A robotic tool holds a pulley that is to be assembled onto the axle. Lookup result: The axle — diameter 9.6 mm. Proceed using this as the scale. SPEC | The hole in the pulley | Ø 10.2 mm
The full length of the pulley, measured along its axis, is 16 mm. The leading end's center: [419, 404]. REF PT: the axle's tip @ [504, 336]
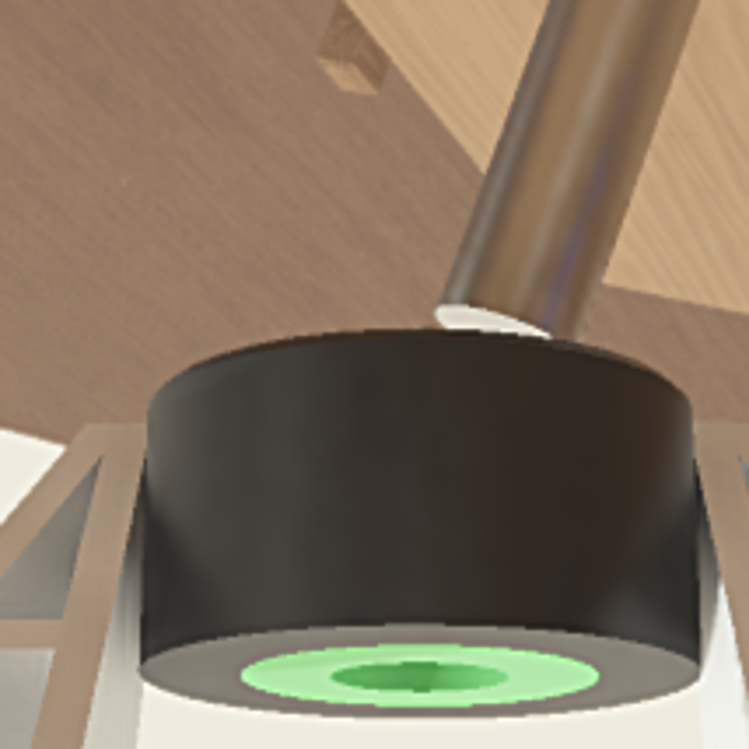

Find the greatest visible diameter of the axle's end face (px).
148 px
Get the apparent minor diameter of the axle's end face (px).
37 px
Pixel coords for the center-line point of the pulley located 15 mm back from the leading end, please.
[419, 660]
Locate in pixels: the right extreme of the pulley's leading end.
[687, 410]
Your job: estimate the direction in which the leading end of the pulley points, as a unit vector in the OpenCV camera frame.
[0.01, -0.95, 0.31]
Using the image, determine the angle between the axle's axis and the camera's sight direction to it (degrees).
75°
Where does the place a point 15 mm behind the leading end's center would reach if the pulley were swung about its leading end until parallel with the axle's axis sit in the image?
[331, 647]
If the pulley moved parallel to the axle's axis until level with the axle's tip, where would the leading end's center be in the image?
[472, 256]
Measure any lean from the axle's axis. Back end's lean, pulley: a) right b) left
a
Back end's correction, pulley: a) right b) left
b
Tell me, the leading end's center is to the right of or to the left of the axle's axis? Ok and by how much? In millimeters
Left, 3.5 mm
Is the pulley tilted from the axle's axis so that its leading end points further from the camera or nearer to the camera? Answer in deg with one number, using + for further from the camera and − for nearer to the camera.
4
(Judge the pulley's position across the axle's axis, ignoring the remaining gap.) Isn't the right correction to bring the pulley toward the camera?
No
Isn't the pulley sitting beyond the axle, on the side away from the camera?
No
